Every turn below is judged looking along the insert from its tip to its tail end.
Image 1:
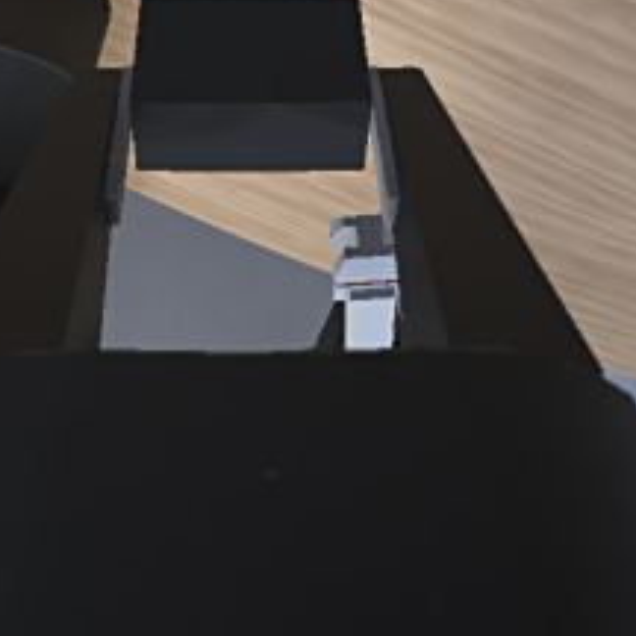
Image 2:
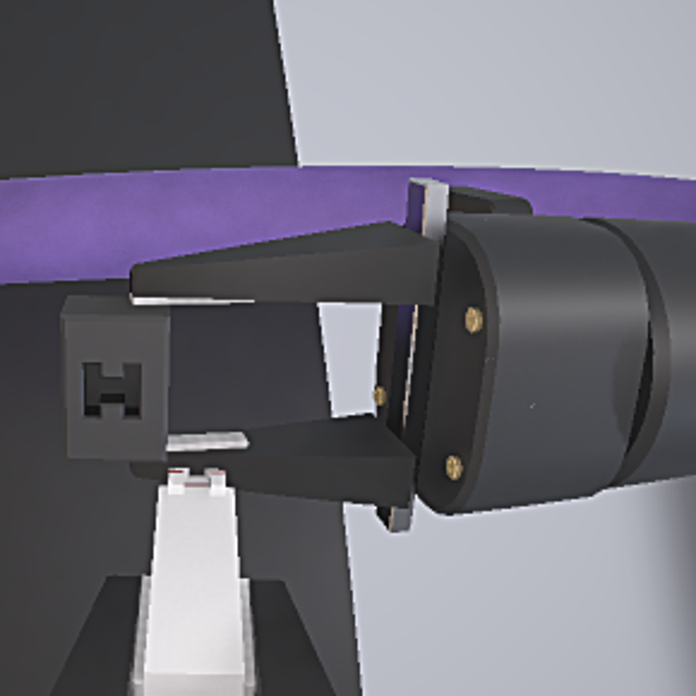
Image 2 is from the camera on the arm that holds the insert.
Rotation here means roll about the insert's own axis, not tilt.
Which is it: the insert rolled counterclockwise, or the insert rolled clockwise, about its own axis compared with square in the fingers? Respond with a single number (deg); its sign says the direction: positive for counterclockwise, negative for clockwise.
0.0
